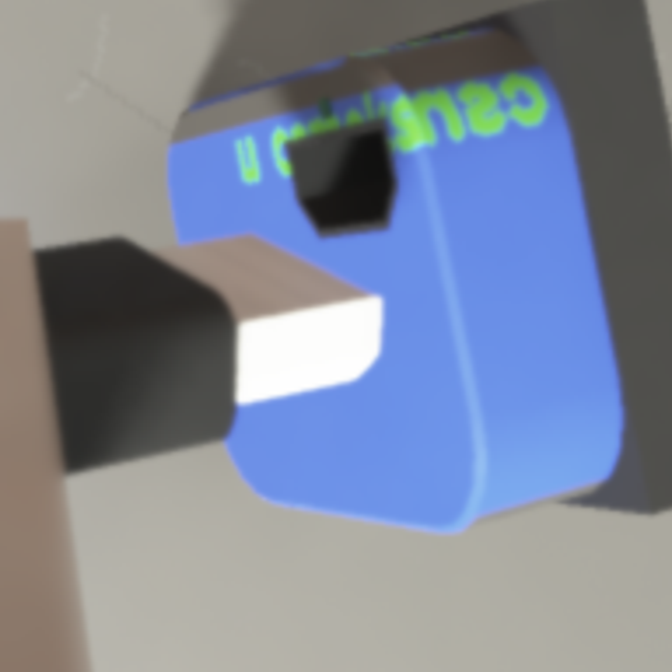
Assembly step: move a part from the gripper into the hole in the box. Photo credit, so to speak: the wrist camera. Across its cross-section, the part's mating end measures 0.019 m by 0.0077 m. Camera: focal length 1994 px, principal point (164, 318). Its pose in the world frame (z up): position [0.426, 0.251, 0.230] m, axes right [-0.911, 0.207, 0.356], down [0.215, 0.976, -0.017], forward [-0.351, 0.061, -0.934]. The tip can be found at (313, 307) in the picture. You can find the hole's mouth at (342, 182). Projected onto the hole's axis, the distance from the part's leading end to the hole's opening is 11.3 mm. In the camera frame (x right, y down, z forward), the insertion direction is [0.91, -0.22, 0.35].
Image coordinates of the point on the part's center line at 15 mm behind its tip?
(154, 338)
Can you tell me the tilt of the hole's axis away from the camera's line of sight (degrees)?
64
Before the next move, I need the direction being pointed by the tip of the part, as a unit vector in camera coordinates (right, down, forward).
[0.87, -0.16, 0.46]
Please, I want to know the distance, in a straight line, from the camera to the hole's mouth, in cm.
18.1 cm
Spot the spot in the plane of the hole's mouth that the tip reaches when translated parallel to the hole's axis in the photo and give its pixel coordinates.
(432, 278)
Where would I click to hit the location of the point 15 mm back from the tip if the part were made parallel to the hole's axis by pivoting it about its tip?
(147, 347)
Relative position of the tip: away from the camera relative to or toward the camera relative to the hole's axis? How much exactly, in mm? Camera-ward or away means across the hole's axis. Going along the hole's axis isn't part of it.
12 mm toward
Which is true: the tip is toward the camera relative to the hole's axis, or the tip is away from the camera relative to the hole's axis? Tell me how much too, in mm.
12 mm toward
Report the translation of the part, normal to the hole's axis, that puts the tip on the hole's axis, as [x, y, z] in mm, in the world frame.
[0.0, -9.4, -12.9]
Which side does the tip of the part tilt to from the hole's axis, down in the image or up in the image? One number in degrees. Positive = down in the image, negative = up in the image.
2
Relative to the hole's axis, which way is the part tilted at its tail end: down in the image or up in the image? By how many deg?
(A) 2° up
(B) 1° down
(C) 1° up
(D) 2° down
A
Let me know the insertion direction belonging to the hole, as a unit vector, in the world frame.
[-1.00, 0.00, 0.00]
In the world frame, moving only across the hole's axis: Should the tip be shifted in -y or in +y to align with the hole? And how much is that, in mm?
9 mm -y
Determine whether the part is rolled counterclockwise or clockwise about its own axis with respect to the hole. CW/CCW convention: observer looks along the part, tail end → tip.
Clockwise
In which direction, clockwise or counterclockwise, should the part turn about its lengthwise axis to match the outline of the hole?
Counterclockwise
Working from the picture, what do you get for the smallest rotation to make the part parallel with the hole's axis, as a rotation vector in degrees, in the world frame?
[0, 7, 3]
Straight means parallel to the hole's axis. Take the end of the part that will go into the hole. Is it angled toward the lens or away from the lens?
Away from the lens
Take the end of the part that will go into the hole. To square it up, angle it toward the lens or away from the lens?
Toward the lens
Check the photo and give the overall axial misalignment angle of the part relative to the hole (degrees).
7
